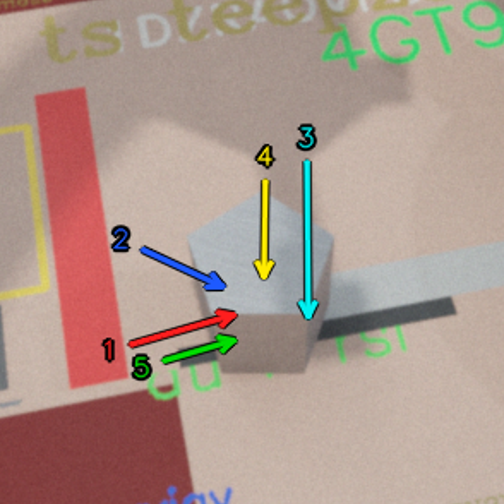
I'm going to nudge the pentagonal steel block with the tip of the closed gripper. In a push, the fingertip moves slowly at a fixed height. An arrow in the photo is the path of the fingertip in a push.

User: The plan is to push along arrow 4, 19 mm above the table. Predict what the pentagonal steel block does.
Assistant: It slides along with almost no turn.
